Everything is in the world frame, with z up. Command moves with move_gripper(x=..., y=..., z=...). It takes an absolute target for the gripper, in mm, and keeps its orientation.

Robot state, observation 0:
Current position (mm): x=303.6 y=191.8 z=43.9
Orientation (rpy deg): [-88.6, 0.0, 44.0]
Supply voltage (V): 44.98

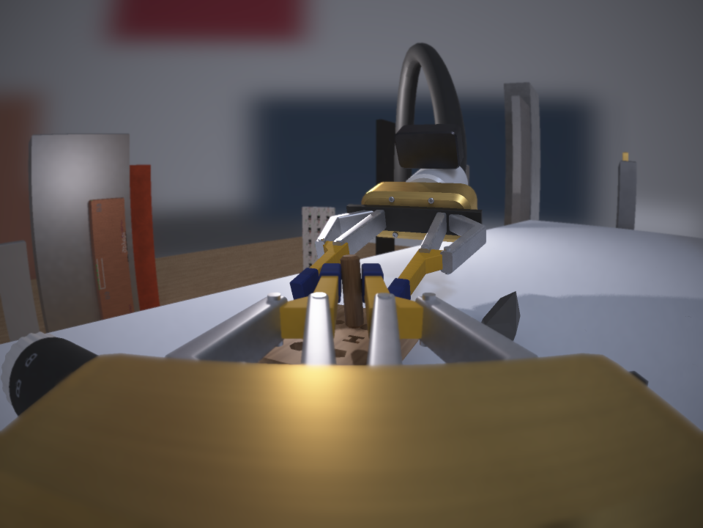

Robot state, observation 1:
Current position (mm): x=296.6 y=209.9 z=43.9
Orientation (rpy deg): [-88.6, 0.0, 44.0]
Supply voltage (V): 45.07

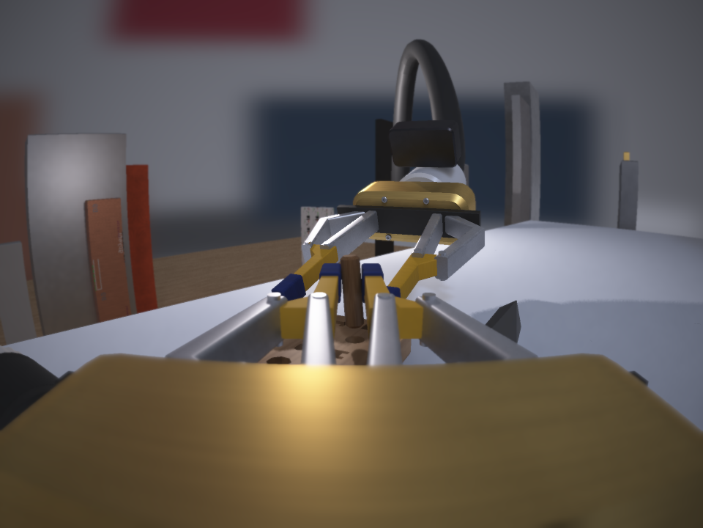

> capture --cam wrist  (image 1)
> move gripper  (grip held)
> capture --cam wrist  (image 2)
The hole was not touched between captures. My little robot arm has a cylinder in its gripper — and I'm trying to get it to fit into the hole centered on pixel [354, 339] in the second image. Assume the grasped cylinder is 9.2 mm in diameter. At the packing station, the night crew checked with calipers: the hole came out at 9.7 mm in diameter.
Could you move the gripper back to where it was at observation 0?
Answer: move_gripper(x=303.6, y=191.8, z=43.9)
